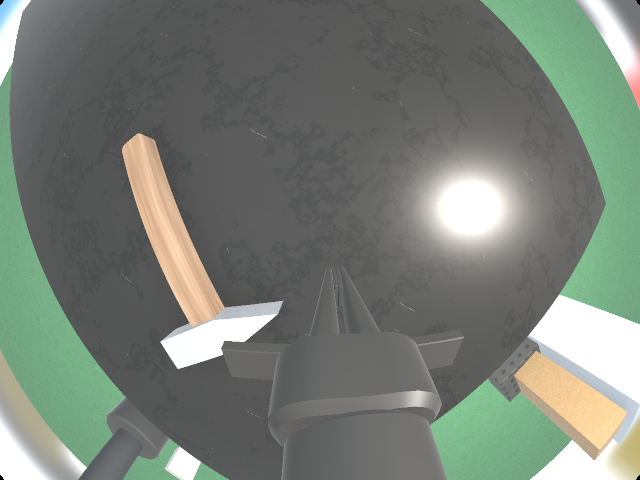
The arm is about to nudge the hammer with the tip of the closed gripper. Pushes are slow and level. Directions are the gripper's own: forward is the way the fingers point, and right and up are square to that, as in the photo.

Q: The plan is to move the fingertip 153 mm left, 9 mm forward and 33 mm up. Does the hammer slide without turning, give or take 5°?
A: No.

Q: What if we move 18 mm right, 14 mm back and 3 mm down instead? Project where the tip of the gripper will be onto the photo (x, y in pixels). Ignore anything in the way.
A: [363, 288]

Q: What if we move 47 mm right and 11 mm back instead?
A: [404, 280]

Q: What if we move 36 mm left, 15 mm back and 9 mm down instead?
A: [281, 299]

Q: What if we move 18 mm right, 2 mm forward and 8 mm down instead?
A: [359, 283]

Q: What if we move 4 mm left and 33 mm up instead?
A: [328, 230]

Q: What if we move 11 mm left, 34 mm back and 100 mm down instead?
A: [322, 398]

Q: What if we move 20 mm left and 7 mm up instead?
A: [306, 267]
